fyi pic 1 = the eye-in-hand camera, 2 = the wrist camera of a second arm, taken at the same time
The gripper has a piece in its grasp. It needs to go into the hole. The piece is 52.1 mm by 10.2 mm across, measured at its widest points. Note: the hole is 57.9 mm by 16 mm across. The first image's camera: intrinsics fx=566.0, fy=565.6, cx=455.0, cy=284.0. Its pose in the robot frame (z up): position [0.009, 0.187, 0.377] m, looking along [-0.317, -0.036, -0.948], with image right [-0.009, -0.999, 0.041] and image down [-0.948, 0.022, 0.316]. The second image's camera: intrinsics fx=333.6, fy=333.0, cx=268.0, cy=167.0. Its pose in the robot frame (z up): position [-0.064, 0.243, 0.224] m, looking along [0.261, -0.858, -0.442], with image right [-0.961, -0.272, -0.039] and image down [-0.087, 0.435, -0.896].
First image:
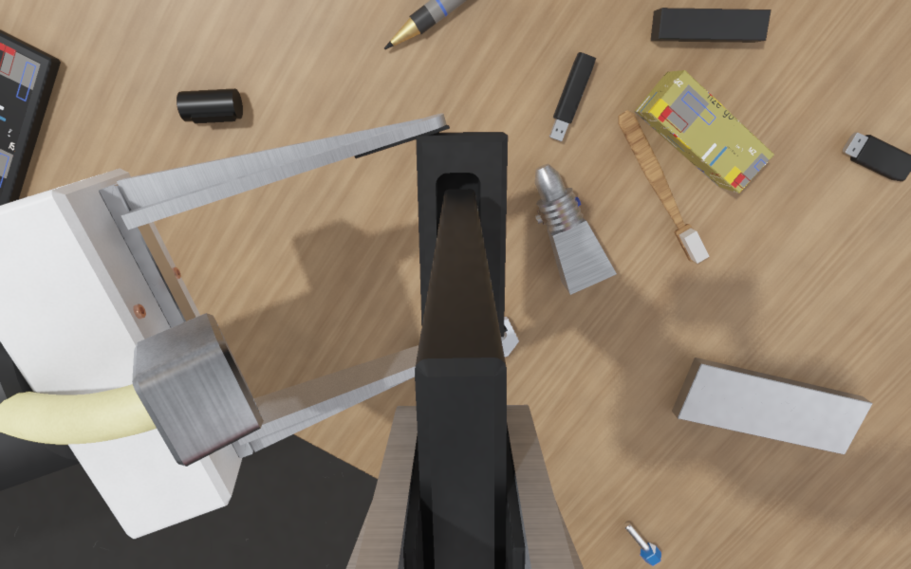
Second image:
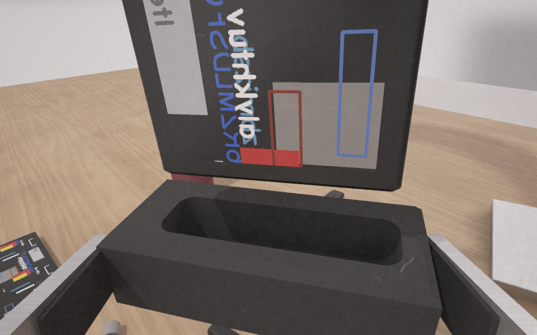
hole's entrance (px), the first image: (458, 252)
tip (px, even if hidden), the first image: (461, 264)
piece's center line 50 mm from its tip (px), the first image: (461, 316)
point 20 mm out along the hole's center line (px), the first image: (459, 267)
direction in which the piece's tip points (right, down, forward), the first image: [0.01, -0.30, 0.95]
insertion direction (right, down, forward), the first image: [-0.01, -0.32, 0.95]
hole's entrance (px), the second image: (275, 225)
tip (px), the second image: (276, 173)
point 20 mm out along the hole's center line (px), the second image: (272, 151)
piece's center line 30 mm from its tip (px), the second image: (267, 31)
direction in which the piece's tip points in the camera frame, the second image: [0.07, 0.88, 0.48]
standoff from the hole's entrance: 14 mm
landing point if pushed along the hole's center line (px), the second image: (278, 224)
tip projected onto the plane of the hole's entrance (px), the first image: (460, 253)
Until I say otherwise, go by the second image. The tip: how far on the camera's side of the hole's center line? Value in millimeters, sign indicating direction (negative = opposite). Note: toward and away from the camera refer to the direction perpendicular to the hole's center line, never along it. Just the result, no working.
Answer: 0
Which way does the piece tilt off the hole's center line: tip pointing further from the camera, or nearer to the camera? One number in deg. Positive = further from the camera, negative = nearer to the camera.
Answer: 1
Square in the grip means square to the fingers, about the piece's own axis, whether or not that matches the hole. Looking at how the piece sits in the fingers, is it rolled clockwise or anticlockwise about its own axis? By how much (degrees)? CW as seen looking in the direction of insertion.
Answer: 0°
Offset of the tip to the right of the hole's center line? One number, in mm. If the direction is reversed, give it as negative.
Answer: 1
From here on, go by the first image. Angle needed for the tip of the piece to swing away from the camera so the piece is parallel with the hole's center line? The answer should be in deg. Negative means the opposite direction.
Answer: -1
